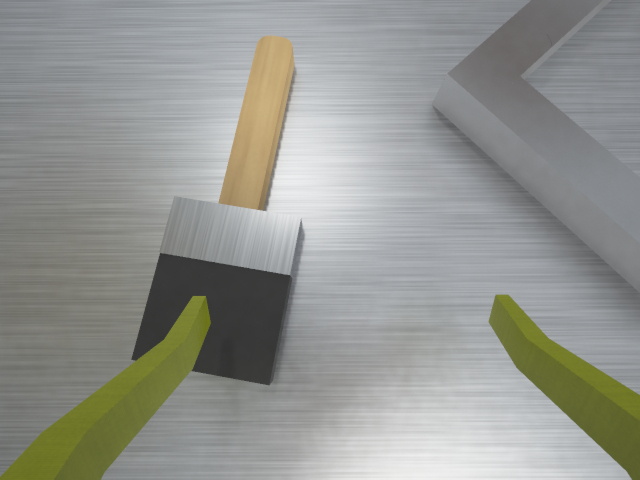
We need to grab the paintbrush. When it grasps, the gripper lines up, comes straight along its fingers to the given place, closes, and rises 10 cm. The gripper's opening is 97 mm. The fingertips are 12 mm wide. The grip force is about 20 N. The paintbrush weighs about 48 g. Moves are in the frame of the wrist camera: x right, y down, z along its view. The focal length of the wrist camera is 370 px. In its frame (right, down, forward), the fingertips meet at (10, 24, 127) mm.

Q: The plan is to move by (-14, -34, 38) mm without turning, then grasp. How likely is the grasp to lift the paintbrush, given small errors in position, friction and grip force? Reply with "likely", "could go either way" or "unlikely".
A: unlikely

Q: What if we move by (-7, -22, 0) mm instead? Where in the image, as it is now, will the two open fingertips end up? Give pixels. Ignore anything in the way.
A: (188, 246) and (471, 244)

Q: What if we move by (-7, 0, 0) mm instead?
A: (189, 309) and (472, 308)

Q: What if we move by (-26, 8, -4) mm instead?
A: (124, 336) and (418, 334)
